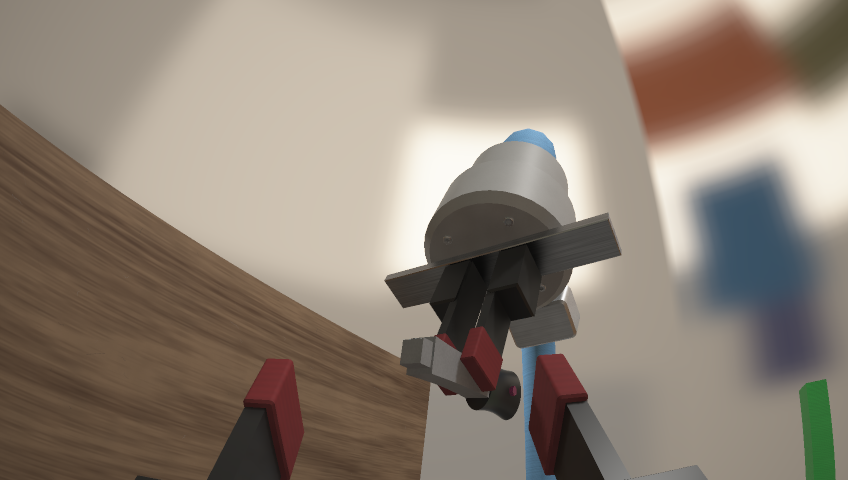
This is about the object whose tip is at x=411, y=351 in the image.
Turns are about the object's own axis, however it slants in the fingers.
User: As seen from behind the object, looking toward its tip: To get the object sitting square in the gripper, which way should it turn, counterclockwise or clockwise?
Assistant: clockwise
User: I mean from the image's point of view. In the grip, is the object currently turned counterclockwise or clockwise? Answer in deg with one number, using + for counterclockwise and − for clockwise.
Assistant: -4
